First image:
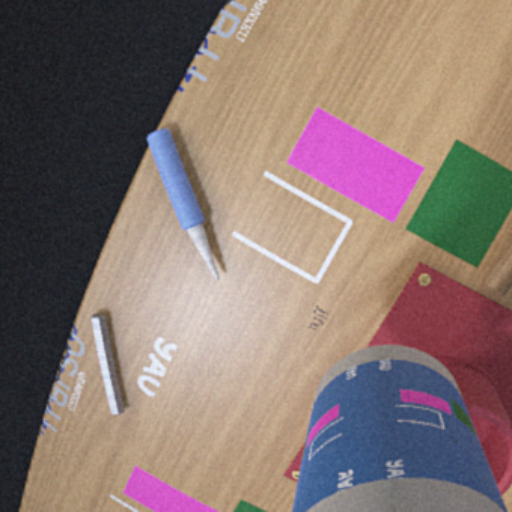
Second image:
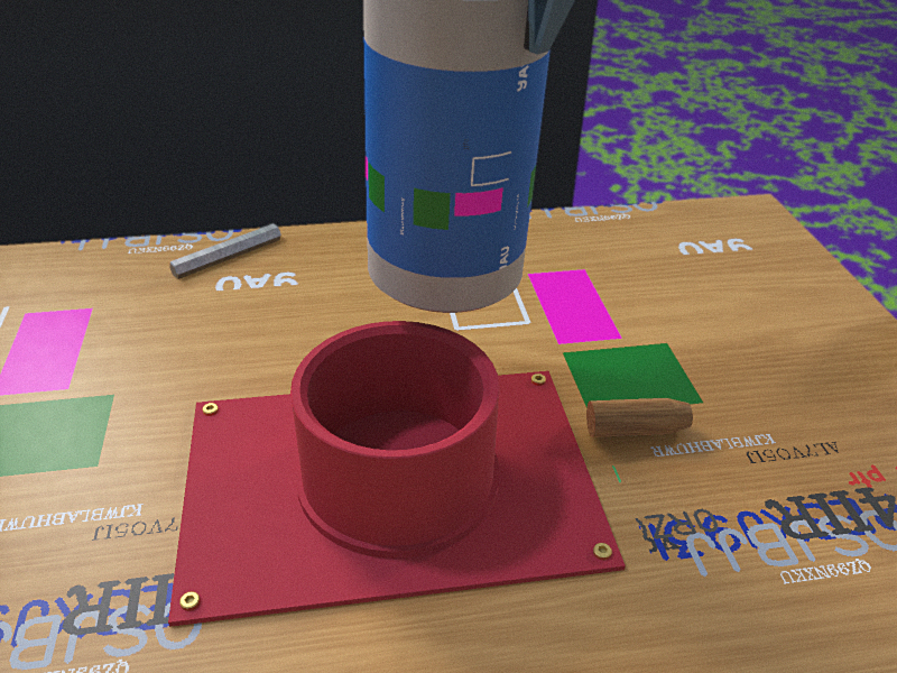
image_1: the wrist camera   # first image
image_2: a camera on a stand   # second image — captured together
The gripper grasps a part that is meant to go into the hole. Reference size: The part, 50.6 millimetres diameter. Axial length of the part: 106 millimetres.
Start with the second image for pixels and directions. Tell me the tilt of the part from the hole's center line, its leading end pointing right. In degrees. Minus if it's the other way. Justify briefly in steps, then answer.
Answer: Leading end at (445, 271)
50 mm back along its center line: (452, 126)
If it were straight, that would be at (447, 126)
The difference has a component of 5.2 px right
At about 3.43 px/mm, that's 5.2 / 3.43 = 1.5 mm
Its back end leans asin(1.5 / 50) = 2° that way, so its leading end points left
So: -2

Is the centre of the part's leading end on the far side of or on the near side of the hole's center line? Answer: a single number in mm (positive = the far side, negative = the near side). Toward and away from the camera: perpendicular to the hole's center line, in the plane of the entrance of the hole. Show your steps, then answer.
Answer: The second image: leading end at (445, 271), hole at (395, 382)
The first image: leading end at (387, 408), hole at (445, 467)
Let g be the gap along the axis, d the offset away from the second image's camera, and s the offset to the right in the second image
s ≈ 15.5 mm
In the second image it looks 35.8 mm out along the axis: 0.76 g + 0.65 d - 0.03 s = 35.8
In the first image it looks -24.6 mm out along the axis: 0.61 g - 0.59 d - 0.52 s = -24.6
Solving: g = 12.6 mm, d = 41.1 mm
So: 41.1
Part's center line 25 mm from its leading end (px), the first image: (391, 446)
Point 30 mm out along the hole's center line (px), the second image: (393, 299)
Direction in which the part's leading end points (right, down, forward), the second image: [-0.05, 0.79, 0.61]
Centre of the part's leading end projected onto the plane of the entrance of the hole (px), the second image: (444, 302)
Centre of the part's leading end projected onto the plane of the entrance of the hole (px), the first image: (386, 391)
